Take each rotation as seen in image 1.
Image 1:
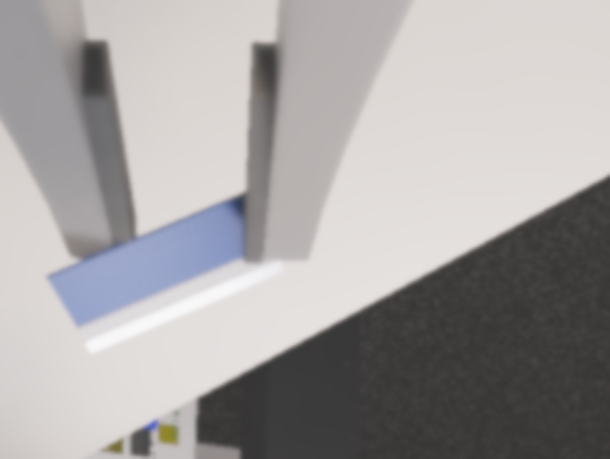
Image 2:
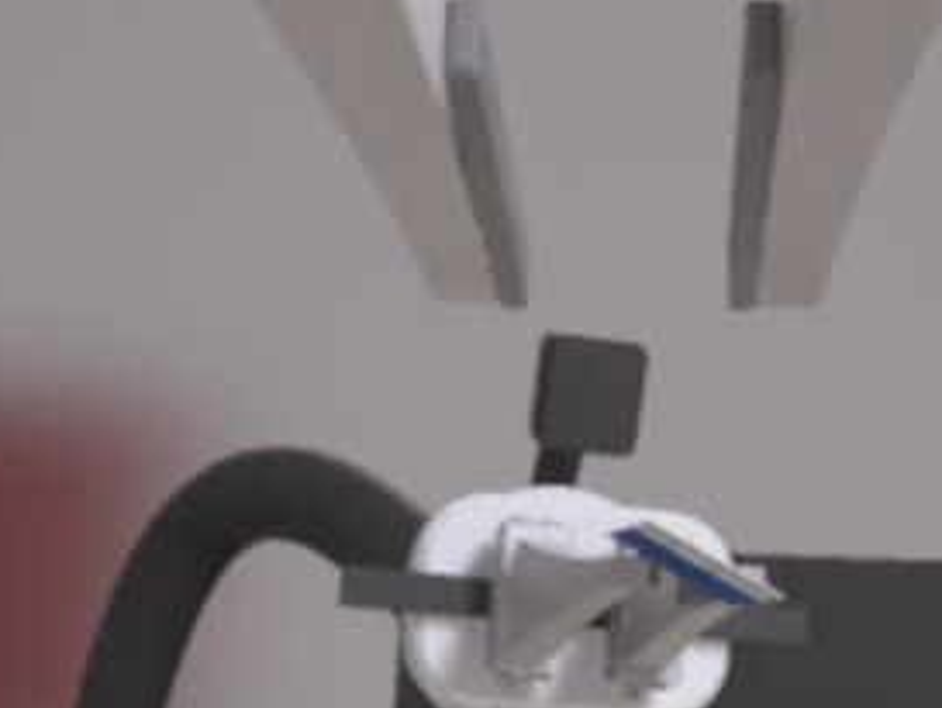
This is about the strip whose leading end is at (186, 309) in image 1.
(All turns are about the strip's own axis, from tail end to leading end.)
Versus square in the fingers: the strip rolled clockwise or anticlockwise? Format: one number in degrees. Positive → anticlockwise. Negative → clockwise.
23
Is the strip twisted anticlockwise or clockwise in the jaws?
anticlockwise
